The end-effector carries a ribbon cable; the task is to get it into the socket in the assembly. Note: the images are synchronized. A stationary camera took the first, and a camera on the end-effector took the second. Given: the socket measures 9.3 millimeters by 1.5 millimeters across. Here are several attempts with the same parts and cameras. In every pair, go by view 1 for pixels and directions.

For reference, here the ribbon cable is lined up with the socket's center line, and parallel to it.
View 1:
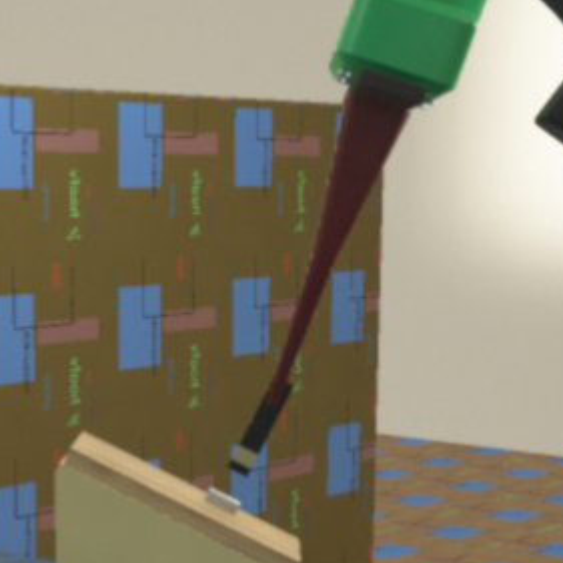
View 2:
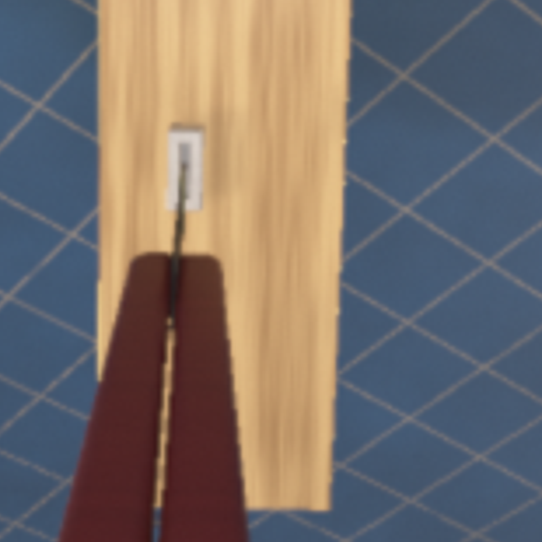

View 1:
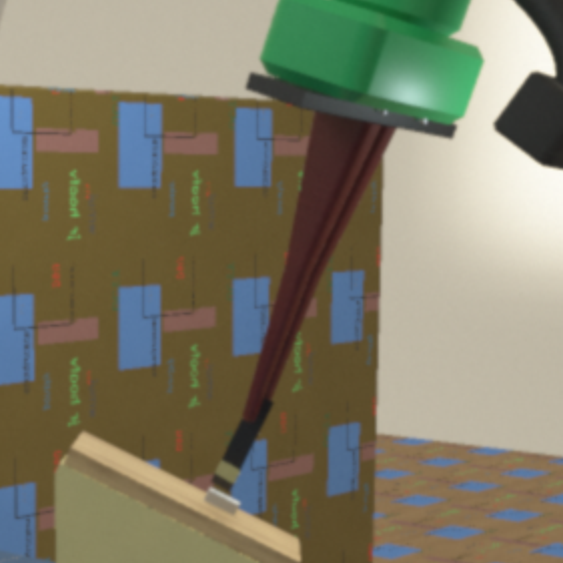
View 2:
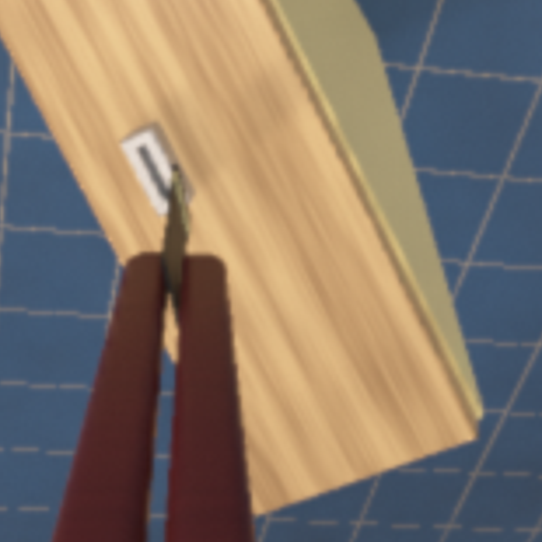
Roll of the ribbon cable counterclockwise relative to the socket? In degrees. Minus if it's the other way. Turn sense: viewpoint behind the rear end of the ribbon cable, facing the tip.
-14
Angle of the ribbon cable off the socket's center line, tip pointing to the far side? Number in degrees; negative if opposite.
+10
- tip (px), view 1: [220, 486]
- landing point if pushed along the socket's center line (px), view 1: [216, 493]
